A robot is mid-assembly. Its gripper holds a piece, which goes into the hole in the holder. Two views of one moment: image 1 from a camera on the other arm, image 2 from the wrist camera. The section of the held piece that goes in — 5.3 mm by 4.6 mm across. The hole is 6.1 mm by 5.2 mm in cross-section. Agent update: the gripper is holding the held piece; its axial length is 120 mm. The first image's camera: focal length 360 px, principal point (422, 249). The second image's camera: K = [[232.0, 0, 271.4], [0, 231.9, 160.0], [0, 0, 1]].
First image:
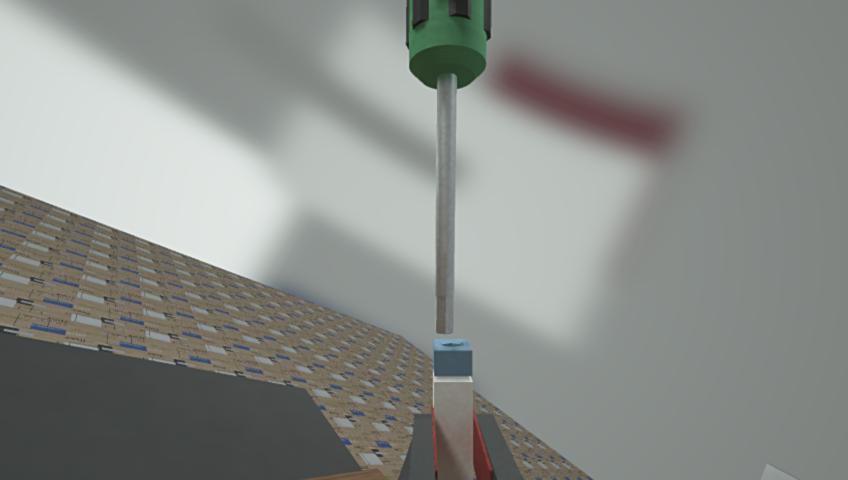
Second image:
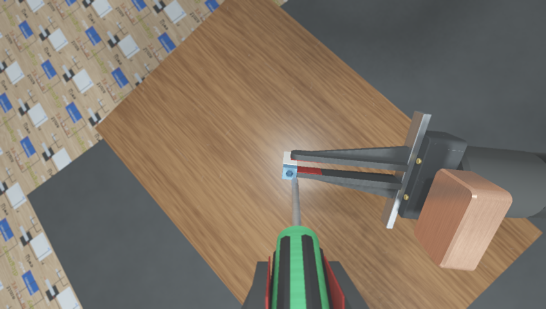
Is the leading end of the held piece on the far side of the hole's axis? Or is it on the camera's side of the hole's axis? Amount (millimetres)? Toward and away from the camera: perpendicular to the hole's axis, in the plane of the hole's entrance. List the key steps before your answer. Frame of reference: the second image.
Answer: The second image: tip at (294, 179), hole at (289, 174)
The first image: tip at (443, 332), hole at (451, 343)
Let g be the gap along the axis, d the offset away from the second image's camera, and s the offset to the right in the second image
s ≈ 4.2 mm
In the second image it looks 4.4 mm out along the axis: 0.43 g + 0.9 d - 0.02 s = 4.4
In the first image it looks 2.8 mm out along the axis: 0.97 g - 0.05 d - 0.24 s = 2.8
Solving: g = 4.1 mm, d = 3.0 mm
Answer: far side, 3.0 mm
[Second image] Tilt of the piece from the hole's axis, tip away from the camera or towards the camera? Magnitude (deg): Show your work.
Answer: Tip at (294, 179)
50 mm back along its center line: (296, 217)
If it were straight, that would be at (296, 218)
The difference has a component of 1.0 px towards the camera
At about 1.42 px/mm, that's 1.0 / 1.42 = 0.7 mm
Its back end leans asin(0.7 / 50) = 1° that way, so its tip points away from the camera
Answer: away, 1°
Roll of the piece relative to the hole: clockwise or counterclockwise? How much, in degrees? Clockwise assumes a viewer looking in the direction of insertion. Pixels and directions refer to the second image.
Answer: Unclear from this view: somewhere between 20° clockwise and 15° counterclockwise. A closer look or another angle would help.
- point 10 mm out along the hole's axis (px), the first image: (451, 308)
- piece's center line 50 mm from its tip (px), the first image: (446, 148)
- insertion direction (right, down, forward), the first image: [0.00, 1.00, -0.01]
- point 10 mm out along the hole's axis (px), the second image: (289, 179)
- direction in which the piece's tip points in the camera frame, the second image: [0.07, -0.36, 0.93]
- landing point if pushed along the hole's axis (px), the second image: (294, 177)
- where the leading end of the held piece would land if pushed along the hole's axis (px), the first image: (443, 347)
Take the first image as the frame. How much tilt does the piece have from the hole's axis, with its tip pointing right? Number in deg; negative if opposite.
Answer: -1
